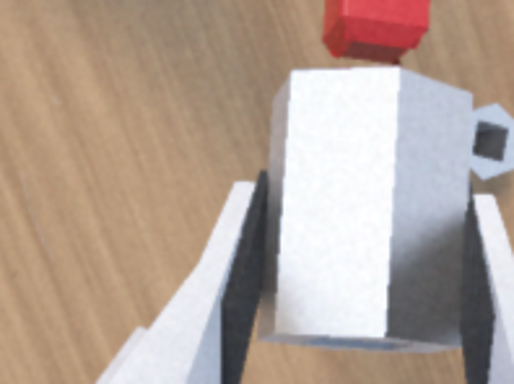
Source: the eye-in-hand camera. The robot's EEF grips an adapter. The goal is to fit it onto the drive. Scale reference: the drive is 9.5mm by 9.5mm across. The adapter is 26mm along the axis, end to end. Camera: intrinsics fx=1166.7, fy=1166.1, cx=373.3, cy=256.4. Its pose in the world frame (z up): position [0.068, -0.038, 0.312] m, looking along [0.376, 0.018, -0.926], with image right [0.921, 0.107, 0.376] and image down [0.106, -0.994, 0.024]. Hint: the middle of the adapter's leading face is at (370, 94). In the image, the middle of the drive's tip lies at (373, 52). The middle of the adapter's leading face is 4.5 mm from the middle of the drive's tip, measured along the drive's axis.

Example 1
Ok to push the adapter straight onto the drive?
Yes. It's lined up and straight, so guide it straight on.
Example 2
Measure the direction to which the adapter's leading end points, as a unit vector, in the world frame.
[0.00, 0.99, -0.14]
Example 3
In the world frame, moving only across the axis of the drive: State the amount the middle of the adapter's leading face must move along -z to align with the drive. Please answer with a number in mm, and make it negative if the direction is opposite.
-0.1
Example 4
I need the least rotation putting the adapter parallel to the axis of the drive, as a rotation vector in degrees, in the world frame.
[0, 0, 0]
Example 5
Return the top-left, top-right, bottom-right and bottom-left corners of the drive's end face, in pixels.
(346, 36), (419, 46), (398, 68), (329, 58)
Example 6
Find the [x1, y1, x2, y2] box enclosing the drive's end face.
[329, 36, 419, 68]
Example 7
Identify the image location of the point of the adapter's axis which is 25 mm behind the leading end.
(357, 332)
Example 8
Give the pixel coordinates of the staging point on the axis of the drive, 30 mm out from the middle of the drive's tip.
(357, 337)
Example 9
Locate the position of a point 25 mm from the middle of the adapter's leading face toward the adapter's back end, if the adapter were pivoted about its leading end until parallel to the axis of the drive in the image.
(357, 332)
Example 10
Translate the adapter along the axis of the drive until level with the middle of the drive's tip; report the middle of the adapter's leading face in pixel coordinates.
(372, 53)
